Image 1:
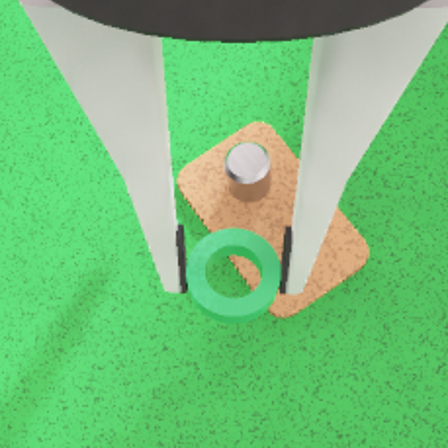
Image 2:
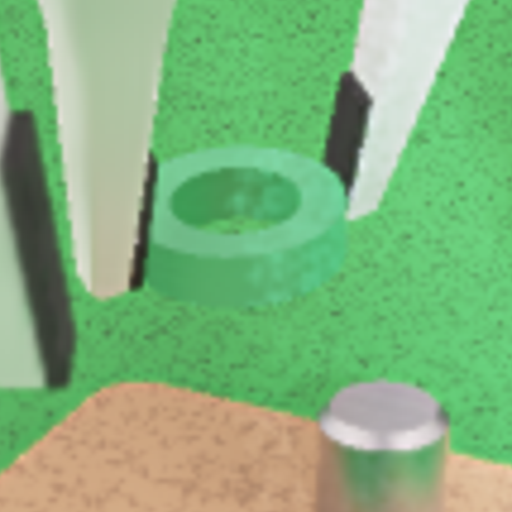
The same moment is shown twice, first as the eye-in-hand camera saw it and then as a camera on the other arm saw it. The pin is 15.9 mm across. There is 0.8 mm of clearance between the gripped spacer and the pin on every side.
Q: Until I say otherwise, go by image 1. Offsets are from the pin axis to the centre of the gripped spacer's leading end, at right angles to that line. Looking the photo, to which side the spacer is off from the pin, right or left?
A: Left

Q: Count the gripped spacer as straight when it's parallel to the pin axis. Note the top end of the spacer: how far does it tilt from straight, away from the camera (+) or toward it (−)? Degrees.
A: 3°

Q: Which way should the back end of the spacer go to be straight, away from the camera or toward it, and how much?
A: Toward the camera, 3 degrees.

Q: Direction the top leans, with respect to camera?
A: Away from the camera.

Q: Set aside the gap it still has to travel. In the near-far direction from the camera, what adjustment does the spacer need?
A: Move it farther from the camera.

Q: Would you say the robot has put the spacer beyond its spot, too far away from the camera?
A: No

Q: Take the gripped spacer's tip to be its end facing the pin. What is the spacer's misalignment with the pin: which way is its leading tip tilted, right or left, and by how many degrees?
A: Left, 6 degrees
